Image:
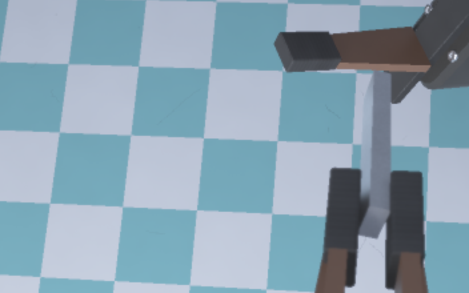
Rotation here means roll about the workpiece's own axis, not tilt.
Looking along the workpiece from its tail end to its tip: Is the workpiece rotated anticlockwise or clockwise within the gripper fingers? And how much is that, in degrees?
clockwise, 13 degrees
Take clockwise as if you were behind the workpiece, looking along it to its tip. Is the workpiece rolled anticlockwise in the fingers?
no
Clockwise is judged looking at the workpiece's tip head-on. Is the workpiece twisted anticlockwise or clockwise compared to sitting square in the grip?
anticlockwise
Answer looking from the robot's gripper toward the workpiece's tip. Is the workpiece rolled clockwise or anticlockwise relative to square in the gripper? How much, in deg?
clockwise, 13 degrees
